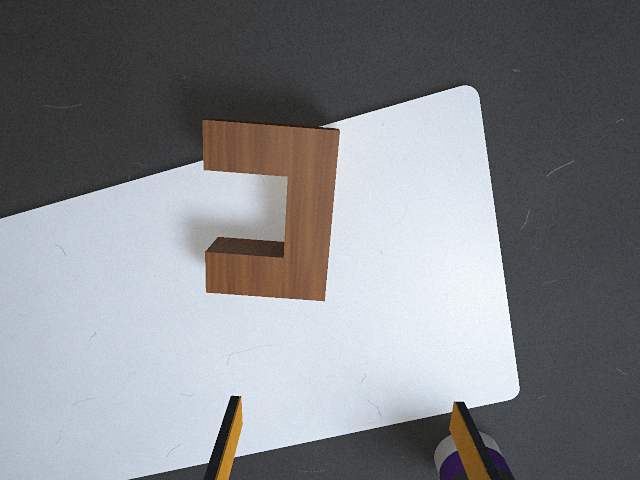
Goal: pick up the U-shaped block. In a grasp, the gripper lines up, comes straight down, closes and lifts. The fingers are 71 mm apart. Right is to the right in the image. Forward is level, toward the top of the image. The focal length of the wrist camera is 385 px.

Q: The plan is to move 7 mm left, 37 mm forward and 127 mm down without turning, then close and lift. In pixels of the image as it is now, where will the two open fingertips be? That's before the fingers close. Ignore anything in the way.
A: [267, 211] and [382, 214]

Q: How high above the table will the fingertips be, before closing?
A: 10 mm

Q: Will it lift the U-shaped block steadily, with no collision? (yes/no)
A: yes

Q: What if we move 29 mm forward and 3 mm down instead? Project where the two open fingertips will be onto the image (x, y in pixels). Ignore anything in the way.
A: [237, 331] and [458, 336]
